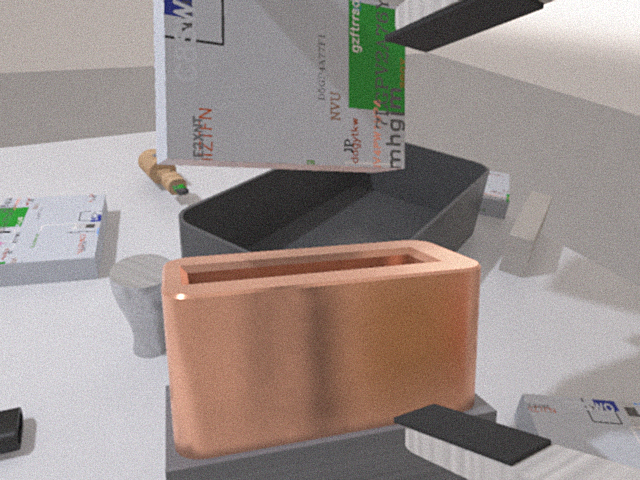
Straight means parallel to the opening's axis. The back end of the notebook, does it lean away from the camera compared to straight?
Yes

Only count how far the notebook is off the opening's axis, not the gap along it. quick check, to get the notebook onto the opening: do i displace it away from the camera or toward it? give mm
toward the camera, 3.4 mm

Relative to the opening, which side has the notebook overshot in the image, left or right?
Left

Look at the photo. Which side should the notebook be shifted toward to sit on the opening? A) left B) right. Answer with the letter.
B

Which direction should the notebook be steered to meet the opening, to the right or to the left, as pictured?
It should be steered to the right.
